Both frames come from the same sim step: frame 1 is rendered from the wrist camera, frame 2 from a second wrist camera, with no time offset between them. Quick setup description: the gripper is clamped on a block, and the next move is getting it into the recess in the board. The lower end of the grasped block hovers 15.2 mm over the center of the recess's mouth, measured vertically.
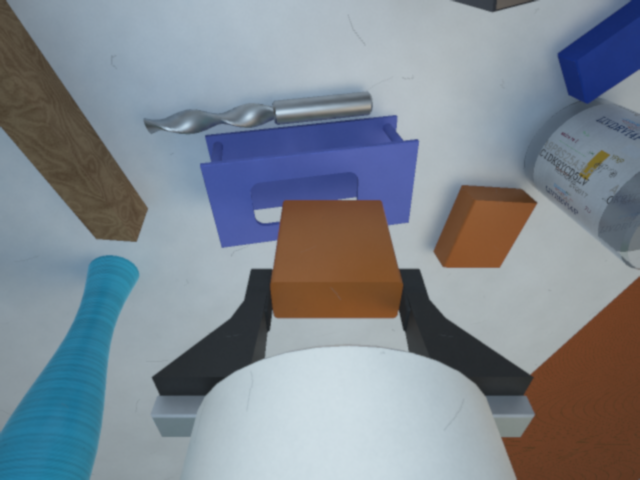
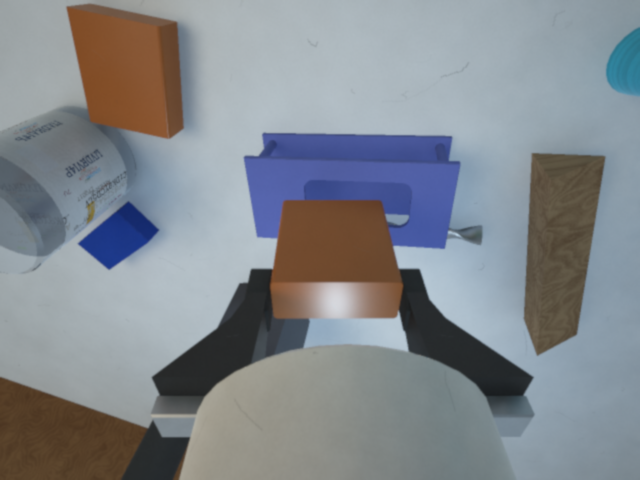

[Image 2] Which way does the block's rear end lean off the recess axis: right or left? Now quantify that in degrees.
Right, 9°
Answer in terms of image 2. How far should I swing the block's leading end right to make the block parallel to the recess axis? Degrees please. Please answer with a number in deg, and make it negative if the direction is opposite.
9
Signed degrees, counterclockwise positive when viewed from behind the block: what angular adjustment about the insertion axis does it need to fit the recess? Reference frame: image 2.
+3
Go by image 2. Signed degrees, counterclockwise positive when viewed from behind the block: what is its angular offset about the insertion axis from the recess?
-3
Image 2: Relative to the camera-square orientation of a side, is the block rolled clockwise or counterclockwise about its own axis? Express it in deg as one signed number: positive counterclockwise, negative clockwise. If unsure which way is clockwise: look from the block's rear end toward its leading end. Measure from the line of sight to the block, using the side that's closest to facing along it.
-3
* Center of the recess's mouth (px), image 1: [306, 199]
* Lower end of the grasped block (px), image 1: [332, 216]
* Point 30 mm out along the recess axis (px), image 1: [315, 236]
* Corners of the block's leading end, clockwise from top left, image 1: [282, 199], [382, 199], [379, 232], [284, 232]
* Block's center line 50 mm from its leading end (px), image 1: [335, 292]
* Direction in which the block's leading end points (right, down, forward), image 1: [0.00, -0.60, 0.80]
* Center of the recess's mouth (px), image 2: [356, 204]
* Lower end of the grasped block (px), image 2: [332, 217]
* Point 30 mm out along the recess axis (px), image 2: [350, 238]
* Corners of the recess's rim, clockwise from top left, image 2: [303, 179], [413, 183], [408, 228], [306, 223]
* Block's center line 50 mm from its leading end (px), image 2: [335, 292]
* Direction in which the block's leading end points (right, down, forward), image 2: [0.00, -0.60, 0.80]
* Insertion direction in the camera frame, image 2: [0.16, -0.58, 0.80]
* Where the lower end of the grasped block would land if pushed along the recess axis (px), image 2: [336, 201]
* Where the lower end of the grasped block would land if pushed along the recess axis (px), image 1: [326, 199]
